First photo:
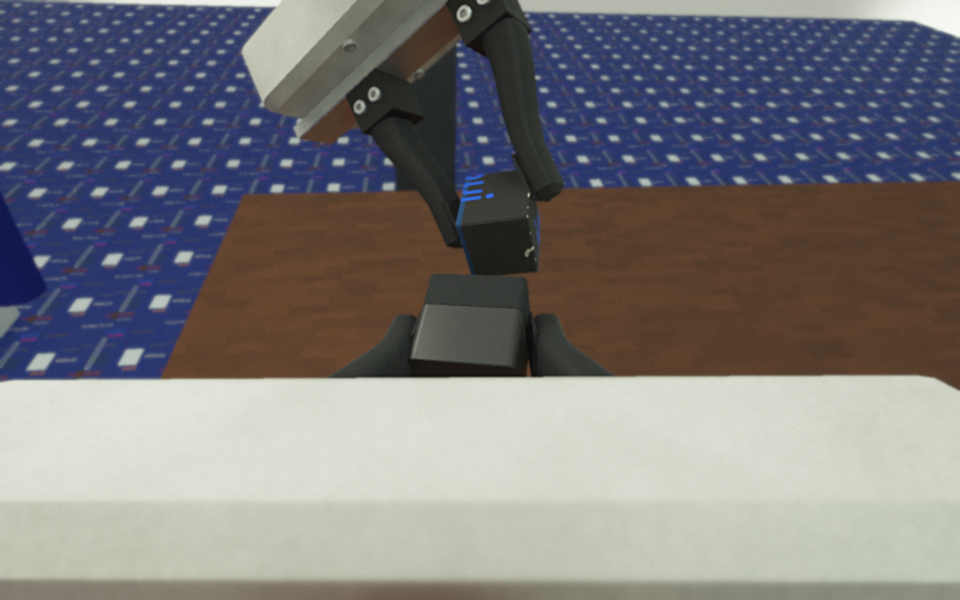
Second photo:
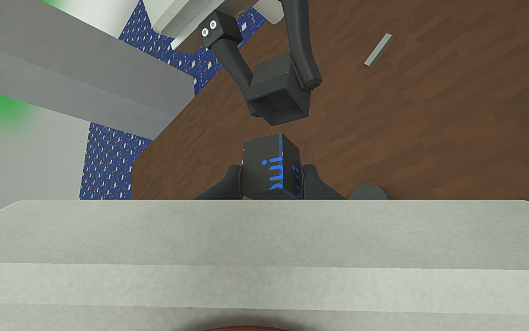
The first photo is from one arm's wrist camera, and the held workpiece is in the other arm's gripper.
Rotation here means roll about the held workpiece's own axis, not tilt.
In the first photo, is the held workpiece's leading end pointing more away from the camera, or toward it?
toward
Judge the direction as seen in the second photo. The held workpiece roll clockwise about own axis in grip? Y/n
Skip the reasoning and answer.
no
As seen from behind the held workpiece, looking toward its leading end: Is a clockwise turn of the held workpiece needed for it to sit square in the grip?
yes
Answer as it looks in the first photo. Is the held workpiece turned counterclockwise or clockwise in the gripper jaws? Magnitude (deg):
clockwise, 26 degrees
